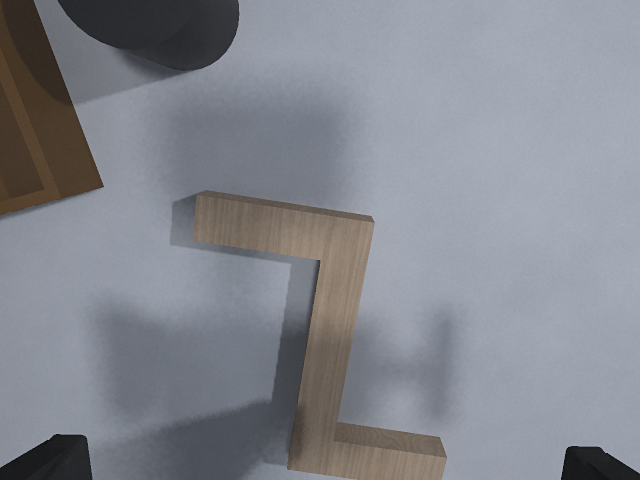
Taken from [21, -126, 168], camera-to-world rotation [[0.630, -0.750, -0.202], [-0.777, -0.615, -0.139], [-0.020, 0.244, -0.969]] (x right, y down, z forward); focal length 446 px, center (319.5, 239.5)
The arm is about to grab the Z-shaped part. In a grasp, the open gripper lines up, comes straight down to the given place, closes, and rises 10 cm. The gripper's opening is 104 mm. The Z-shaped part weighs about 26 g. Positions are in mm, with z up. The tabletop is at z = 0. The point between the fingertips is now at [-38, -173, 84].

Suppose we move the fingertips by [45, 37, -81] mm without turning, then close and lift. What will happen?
It slips out as the fingers close.
